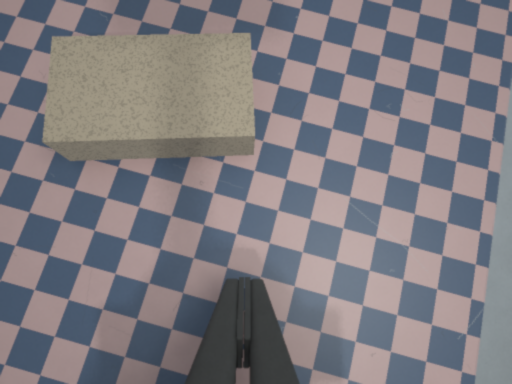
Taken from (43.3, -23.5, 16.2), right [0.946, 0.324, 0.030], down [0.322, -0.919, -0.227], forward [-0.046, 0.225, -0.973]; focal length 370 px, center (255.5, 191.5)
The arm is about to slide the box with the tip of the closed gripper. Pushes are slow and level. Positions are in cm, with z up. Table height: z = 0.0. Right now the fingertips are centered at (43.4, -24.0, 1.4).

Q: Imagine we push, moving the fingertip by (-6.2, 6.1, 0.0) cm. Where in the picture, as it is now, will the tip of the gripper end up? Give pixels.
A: (155, 104)

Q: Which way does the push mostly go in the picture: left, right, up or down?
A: up

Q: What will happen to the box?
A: It slides along with almost no turn.

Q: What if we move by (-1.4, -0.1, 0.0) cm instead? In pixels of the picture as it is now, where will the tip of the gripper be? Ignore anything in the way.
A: (208, 281)

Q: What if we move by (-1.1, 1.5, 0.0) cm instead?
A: (230, 244)
